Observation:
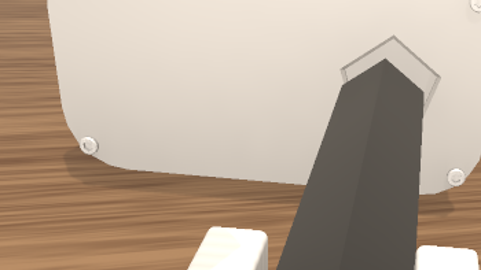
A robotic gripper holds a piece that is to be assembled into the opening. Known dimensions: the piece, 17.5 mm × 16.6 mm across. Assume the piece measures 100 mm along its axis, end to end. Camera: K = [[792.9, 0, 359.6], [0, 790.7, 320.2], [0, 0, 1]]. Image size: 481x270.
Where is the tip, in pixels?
(382, 101)
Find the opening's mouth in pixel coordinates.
(389, 89)
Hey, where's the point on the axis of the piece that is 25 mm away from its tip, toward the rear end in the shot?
(374, 142)
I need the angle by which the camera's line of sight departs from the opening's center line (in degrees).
16 deg
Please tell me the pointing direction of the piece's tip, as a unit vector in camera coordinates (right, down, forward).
[0.08, -0.54, 0.84]
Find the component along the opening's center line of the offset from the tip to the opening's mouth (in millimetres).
7.7 mm
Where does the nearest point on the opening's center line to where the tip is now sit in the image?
(387, 100)
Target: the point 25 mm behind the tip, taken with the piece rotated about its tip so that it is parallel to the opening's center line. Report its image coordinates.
(374, 142)
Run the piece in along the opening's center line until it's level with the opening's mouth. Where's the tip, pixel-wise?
(383, 91)
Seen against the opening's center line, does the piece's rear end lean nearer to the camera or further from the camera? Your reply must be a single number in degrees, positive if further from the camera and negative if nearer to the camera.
0
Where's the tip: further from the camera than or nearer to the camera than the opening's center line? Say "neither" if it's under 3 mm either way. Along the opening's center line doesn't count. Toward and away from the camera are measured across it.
neither
